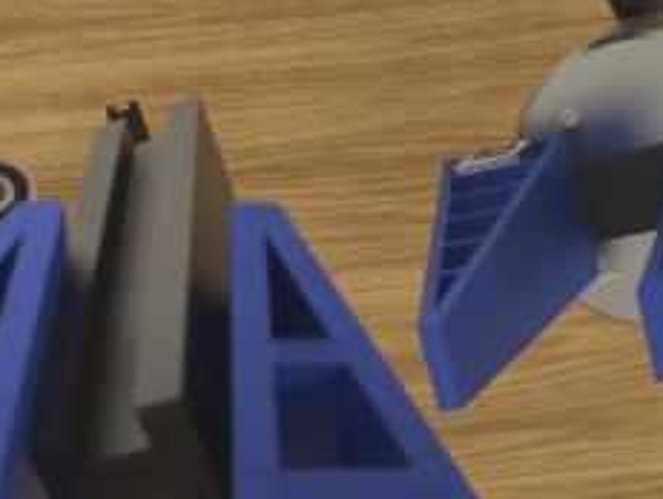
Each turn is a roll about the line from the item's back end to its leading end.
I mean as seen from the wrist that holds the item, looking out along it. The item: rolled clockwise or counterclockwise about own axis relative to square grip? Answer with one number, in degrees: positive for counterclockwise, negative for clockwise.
+19
